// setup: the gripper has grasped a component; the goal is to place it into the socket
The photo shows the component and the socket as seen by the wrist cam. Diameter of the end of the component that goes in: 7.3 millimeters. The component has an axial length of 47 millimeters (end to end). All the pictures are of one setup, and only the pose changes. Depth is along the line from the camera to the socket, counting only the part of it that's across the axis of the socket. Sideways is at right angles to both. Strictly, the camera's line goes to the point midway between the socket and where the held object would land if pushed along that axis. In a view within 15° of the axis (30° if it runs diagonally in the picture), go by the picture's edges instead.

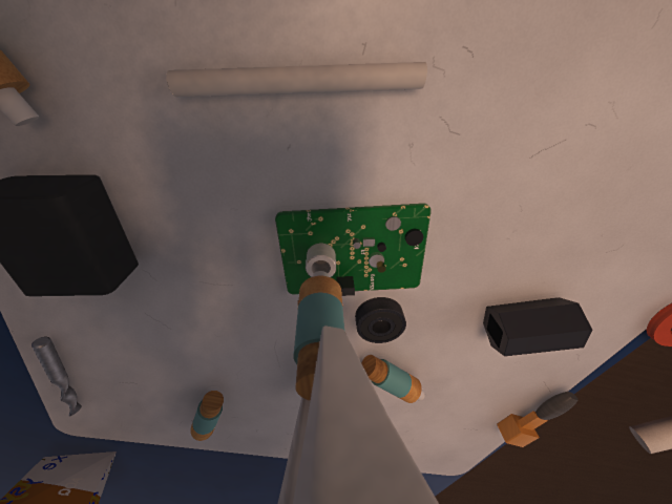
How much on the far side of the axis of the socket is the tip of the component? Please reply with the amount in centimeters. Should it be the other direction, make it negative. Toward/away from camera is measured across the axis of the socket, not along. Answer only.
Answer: -0.05

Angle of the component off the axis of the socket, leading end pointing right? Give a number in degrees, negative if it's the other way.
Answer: 0
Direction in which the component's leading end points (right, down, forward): [-0.02, -0.53, 0.85]
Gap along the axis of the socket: 0.72 cm

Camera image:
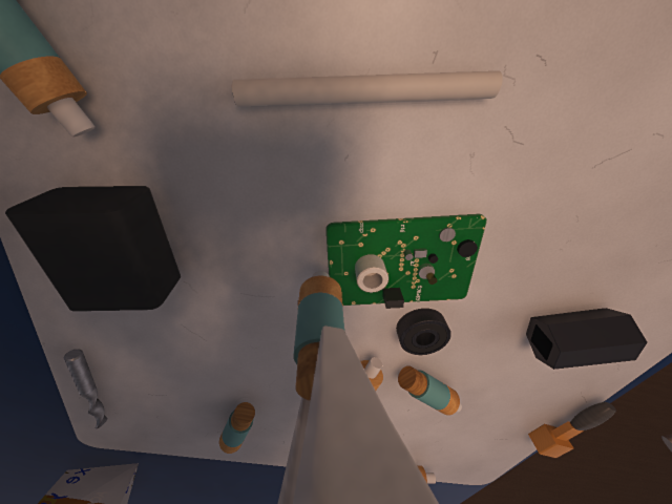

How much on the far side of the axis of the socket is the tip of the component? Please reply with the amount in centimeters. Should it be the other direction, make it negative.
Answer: -0.56

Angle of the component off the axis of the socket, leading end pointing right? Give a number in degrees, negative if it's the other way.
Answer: 0
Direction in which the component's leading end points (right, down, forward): [-0.02, -0.53, 0.85]
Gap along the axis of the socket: 0.12 cm

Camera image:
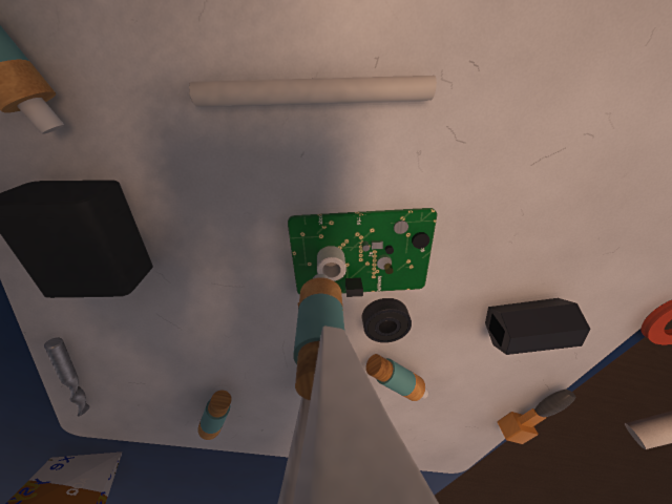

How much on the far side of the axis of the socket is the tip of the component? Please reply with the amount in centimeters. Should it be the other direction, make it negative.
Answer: -0.25

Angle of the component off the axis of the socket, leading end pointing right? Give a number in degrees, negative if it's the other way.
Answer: 1
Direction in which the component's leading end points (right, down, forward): [-0.01, -0.50, 0.87]
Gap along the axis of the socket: 1.04 cm

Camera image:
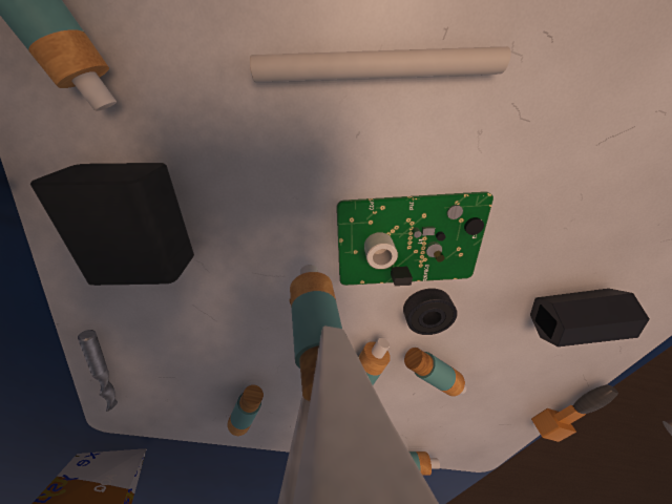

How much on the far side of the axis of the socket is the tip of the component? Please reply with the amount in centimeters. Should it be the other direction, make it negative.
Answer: -0.46

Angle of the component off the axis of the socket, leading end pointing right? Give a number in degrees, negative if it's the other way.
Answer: -7
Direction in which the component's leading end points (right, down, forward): [-0.15, -0.62, 0.77]
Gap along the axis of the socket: 0.98 cm

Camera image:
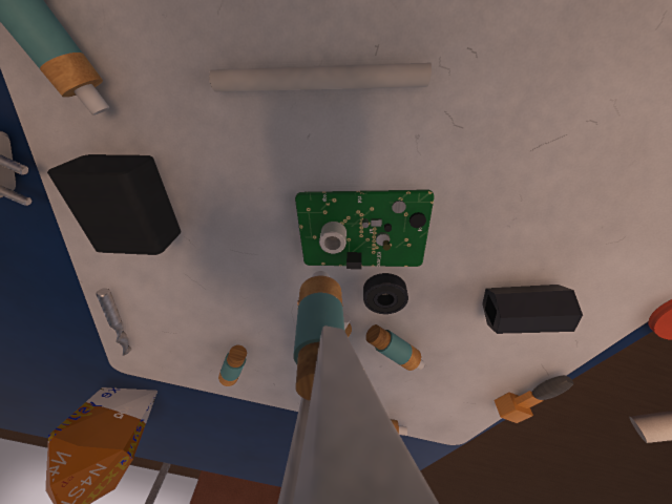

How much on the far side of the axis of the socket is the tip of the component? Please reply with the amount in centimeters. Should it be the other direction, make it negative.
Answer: -0.25

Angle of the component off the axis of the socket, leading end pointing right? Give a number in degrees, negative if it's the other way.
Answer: -6
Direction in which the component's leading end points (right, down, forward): [-0.02, -0.53, 0.85]
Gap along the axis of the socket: 2.88 cm

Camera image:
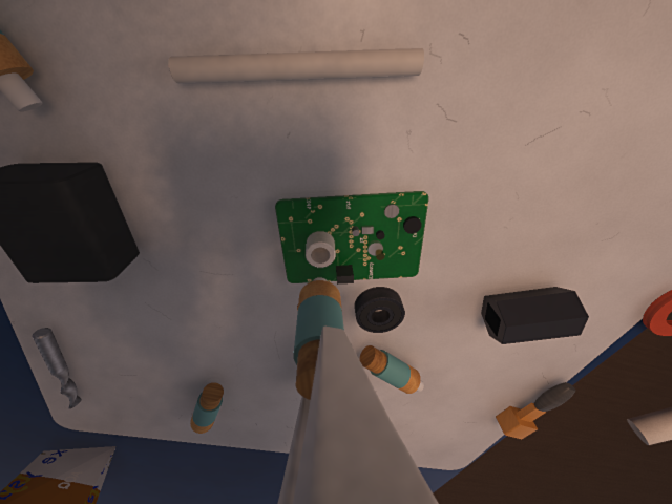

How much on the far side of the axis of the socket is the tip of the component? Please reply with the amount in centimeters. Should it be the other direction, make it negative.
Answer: 0.69

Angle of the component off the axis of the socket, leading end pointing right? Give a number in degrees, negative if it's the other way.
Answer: 0
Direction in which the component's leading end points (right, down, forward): [-0.03, -0.45, 0.89]
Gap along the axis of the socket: 1.14 cm

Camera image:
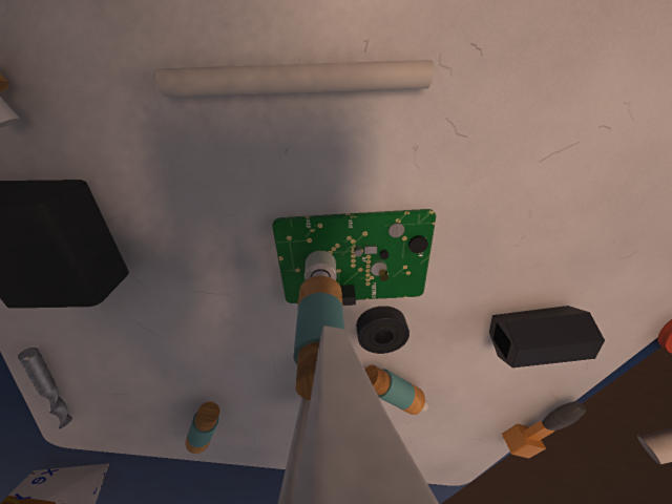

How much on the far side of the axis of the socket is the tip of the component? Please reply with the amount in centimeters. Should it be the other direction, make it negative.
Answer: 0.00

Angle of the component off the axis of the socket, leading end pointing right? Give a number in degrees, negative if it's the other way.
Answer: 0
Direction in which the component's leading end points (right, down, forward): [-0.02, -0.53, 0.85]
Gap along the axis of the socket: 0.03 cm

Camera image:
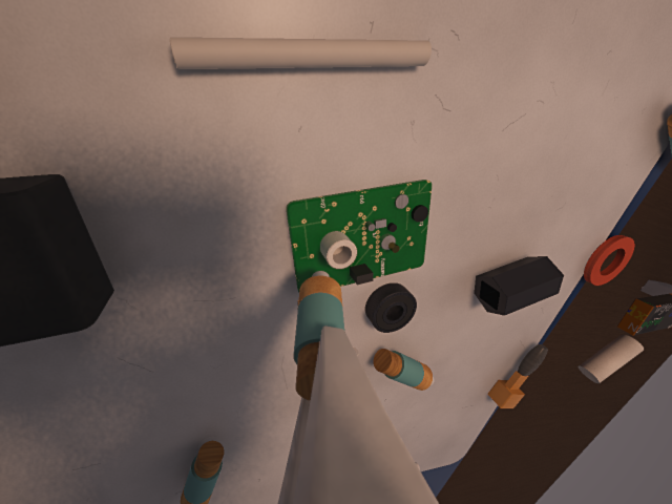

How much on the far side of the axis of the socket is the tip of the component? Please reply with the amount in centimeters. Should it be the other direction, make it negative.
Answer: 0.24

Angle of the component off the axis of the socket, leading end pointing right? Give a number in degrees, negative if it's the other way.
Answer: 17
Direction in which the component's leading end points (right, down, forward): [-0.02, -0.53, 0.85]
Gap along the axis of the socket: 0.12 cm
